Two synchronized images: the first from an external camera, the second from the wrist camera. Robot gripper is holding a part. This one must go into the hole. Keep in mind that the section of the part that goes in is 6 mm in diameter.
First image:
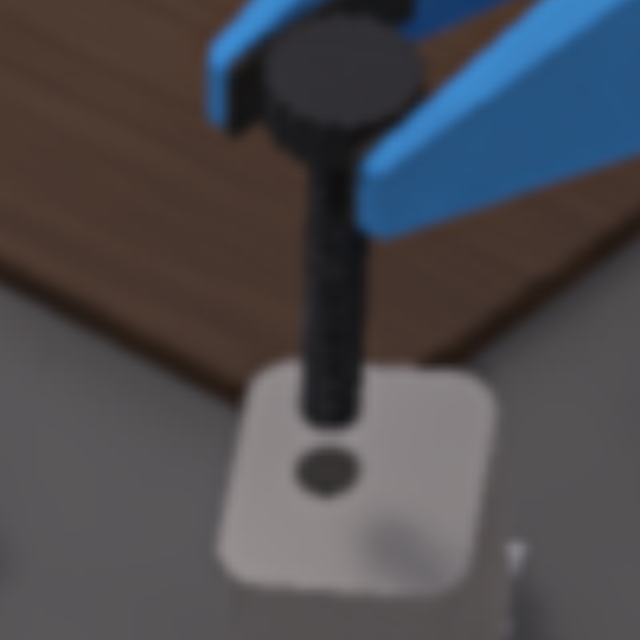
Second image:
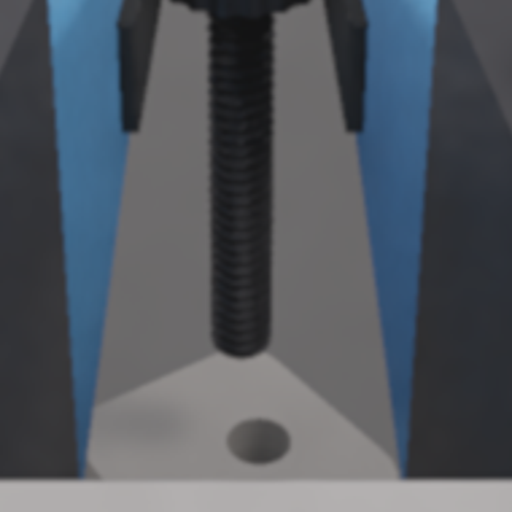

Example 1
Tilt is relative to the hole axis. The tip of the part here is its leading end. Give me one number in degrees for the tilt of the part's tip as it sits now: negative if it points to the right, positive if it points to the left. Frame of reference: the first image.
+7°

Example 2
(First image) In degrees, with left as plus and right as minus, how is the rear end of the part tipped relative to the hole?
-7°

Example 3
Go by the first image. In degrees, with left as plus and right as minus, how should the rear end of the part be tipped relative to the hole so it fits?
+7°

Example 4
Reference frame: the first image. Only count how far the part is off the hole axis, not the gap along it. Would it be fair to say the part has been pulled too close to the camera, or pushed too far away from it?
pulled

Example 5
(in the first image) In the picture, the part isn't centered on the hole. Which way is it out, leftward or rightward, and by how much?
Rightward, 1.0 mm

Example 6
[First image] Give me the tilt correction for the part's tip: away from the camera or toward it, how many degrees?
Away from the camera, 6°
